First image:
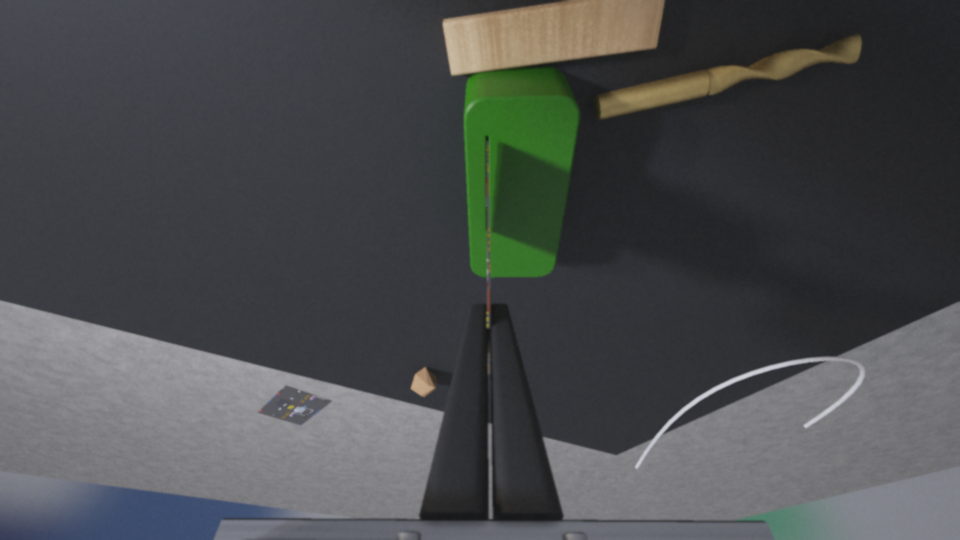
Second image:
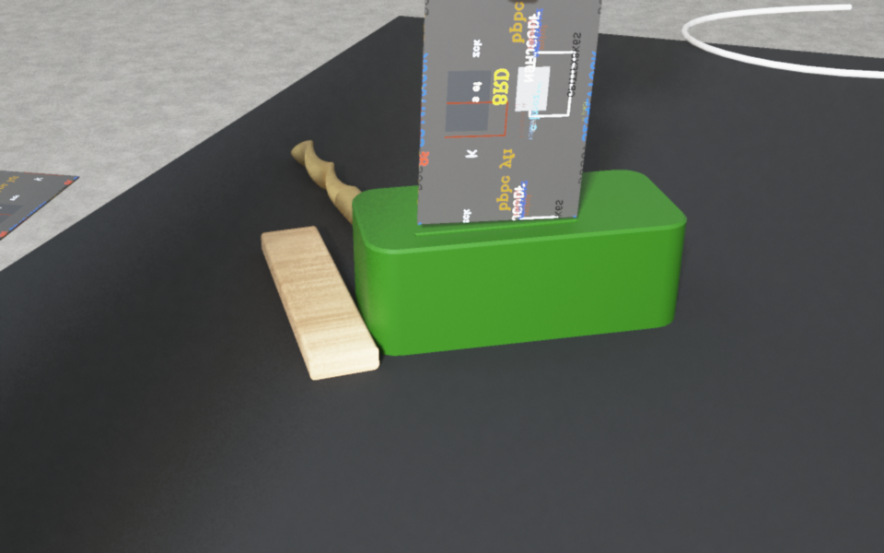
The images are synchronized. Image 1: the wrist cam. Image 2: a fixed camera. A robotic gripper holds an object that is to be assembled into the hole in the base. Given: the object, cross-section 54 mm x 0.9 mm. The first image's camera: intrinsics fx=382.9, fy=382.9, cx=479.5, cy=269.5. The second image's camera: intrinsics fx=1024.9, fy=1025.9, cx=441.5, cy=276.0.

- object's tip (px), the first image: [487, 190]
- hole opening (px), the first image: [487, 188]
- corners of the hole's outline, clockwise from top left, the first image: [485, 138], [488, 138], [488, 228], [486, 228]
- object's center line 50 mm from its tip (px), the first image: [488, 262]
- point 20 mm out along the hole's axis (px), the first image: [488, 211]
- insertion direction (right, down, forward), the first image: [0.00, -0.70, 0.71]
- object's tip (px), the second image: [498, 220]
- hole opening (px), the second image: [497, 227]
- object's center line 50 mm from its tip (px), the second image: [509, 71]
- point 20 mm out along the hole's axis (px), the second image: [499, 171]
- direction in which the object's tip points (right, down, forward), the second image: [-0.04, 0.88, 0.47]
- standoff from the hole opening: 2.6 mm
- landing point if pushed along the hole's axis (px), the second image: [497, 227]
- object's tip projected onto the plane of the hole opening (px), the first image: [487, 188]

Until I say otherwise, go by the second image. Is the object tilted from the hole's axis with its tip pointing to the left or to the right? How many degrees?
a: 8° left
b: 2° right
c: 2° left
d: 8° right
c

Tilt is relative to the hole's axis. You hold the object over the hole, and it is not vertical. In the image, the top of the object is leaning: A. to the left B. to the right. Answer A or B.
B
